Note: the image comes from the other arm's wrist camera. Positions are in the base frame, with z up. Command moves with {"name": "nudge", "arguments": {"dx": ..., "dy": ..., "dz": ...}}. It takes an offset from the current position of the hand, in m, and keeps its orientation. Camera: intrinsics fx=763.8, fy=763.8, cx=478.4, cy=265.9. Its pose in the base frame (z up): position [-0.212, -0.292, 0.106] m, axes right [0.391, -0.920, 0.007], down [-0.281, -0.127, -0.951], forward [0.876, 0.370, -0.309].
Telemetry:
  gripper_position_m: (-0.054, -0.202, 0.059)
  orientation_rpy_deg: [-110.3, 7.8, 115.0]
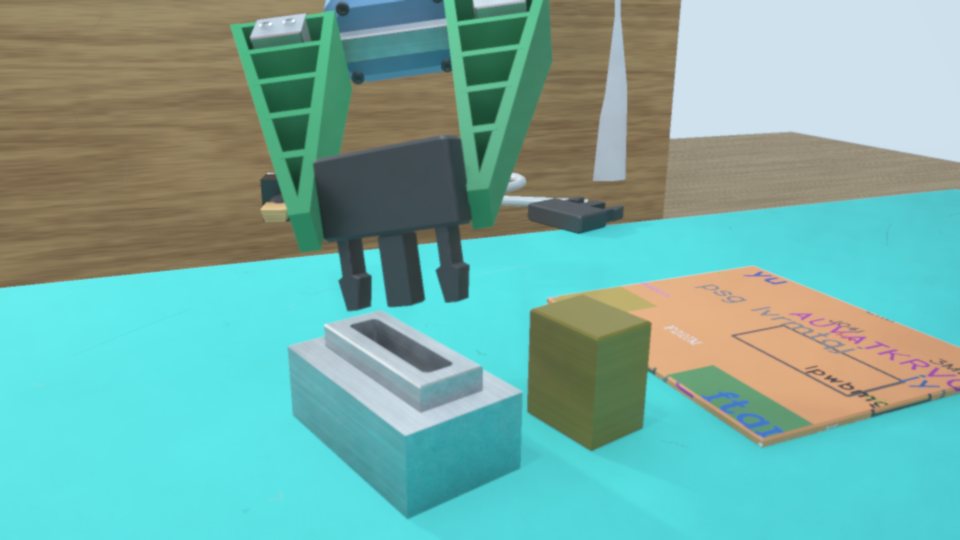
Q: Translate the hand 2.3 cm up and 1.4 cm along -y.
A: {"name": "nudge", "arguments": {"dx": 0.000, "dy": -0.014, "dz": 0.023}}

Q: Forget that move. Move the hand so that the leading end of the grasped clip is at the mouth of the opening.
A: {"name": "nudge", "arguments": {"dx": -0.003, "dy": 0.001, "dz": -0.010}}
